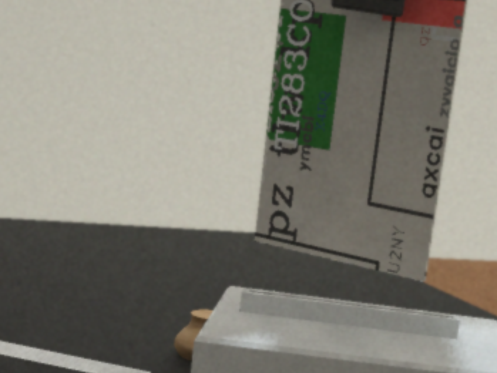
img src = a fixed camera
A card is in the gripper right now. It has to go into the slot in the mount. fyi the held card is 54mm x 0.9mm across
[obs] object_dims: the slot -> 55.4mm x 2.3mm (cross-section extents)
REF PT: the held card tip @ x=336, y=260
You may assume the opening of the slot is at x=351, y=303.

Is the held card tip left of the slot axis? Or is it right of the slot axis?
Left
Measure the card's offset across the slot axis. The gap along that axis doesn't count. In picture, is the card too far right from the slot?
No
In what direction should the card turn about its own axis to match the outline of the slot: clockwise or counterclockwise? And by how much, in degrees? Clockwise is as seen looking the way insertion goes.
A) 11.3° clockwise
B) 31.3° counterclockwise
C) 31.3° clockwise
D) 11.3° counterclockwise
B
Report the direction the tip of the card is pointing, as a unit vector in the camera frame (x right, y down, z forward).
[-0.14, 0.96, 0.22]
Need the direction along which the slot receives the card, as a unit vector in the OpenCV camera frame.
[-0.14, 0.96, 0.22]
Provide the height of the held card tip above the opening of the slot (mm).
11 mm
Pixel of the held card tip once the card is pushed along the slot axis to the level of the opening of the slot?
x=330, y=301
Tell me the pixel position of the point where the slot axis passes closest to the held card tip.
x=357, y=263
